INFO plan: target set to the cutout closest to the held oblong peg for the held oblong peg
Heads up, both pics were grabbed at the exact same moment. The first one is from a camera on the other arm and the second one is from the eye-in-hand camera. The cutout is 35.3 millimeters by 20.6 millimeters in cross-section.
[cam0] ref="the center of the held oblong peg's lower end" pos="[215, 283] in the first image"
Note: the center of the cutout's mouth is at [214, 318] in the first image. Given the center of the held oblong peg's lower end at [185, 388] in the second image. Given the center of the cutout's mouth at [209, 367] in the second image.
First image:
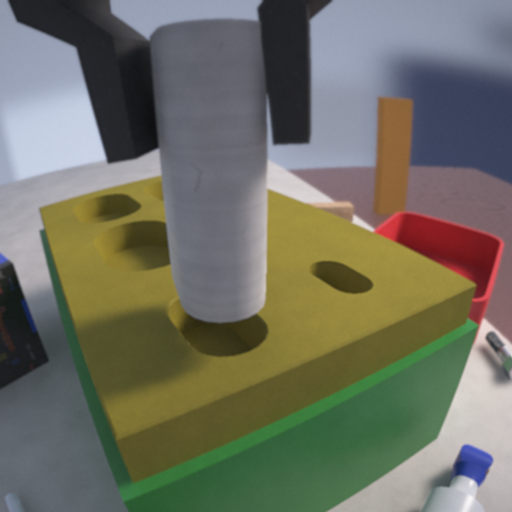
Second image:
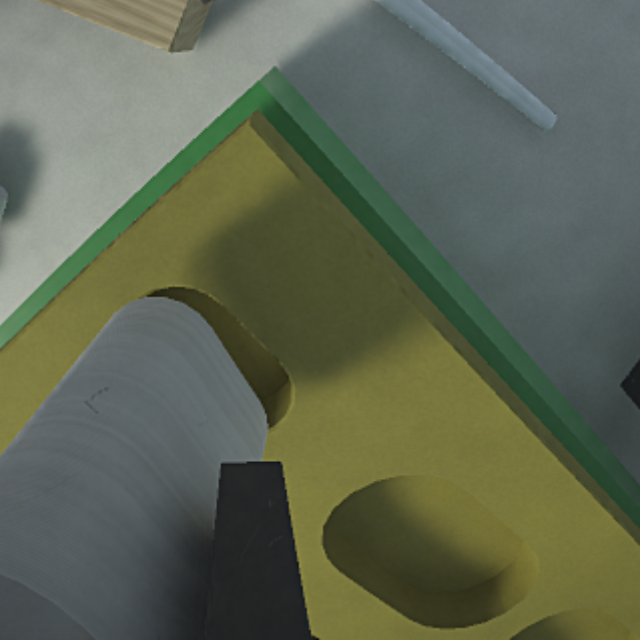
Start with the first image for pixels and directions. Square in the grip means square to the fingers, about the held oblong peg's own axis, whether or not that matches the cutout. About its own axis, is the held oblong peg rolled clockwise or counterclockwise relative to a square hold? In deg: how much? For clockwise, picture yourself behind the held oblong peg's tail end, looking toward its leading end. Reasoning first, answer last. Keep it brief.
Across its leading end, its midline runs from [176, 290] to [253, 278]
Square in the fingers, that would run from [178, 281] to [254, 287]
So it's rolled about 27° counterclockwise
So: 27° counterclockwise
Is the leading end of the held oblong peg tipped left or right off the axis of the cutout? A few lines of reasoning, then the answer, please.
Leading end at [215, 283]
50 mm back along its center line: [205, 78]
If it were straight, that would be at [194, 79]
The difference has a component of 10.2 px right
At about 4.84 px/mm, that's 10.2 / 4.84 = 2.1 mm
Its tail end leans asin(2.1 / 50) = 2° that way, so its leading end points left
So: Left
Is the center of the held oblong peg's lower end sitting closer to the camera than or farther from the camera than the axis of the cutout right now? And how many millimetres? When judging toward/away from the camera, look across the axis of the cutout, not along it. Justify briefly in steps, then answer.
The first image: leading end at [215, 283], cutout at [214, 318]
The second image: leading end at [185, 388], cutout at [209, 367]
Let g be the gap along the axis, d the offset away from the first image's camera, and s the offset to the right in the first image
s ≈ 1.3 mm
In the first image it looks 8.6 mm out along the axis: 0.84 g + 0.54 d = 8.6
In the second image it looks -2.9 mm across the axis (right is positive): 0.58 d - 0.82 s = -2.9
Solving: g = 12.3 mm, d = -3.2 mm
So: 3.2 mm closer
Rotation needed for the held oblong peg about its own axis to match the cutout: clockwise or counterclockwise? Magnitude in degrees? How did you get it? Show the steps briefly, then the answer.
Across its leading end, its midline runs from [176, 290] to [253, 278]
Matched to the cutout, that would run from [179, 294] to [249, 274]
So it's rolled about 13° clockwise
So: 13° counterclockwise
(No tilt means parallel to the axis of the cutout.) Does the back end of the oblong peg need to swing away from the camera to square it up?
Yes
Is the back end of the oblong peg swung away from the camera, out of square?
No
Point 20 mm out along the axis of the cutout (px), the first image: [207, 251]
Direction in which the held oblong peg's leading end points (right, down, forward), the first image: [0.04, 0.78, 0.63]
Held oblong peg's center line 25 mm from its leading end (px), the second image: [146, 477]
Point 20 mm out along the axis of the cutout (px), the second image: [192, 426]
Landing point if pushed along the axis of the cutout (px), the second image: [196, 354]
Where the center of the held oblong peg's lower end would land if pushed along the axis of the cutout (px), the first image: [219, 323]
